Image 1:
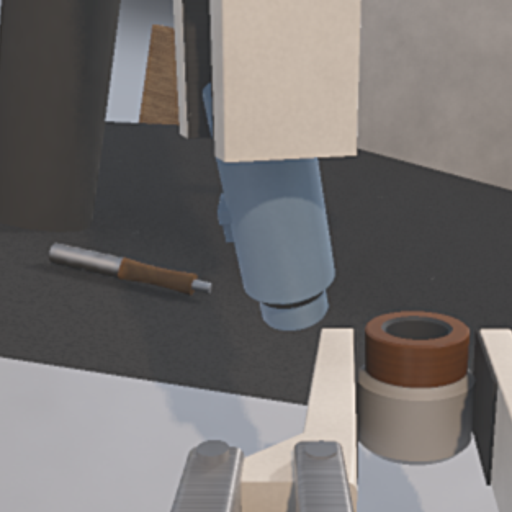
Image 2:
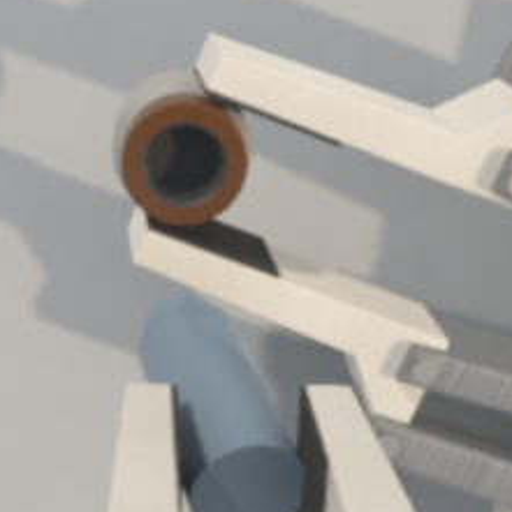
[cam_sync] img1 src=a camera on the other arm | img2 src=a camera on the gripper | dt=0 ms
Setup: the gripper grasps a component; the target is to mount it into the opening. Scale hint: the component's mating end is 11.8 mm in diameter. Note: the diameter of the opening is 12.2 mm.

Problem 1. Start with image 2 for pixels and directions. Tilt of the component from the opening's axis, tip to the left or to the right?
Left
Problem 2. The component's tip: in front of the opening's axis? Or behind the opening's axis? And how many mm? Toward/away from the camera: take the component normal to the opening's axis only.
23.8 mm behind
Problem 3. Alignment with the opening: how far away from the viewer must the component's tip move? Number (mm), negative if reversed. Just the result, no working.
-23.8
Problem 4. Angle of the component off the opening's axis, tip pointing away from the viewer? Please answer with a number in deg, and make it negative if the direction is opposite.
-14
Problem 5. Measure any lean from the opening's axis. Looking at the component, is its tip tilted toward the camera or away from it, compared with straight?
toward
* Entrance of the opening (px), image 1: (417, 327)
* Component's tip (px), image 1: (295, 312)
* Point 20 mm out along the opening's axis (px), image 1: (420, 225)
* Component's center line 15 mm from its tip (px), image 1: (282, 239)
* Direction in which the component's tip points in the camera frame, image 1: [0.12, 0.84, 0.53]
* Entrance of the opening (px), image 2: (184, 165)
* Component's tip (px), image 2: (179, 322)
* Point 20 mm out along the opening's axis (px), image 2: (189, 197)
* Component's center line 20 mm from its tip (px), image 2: (208, 394)
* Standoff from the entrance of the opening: 5.7 mm
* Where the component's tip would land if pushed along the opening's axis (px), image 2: (178, 310)
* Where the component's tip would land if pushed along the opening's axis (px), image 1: (295, 342)
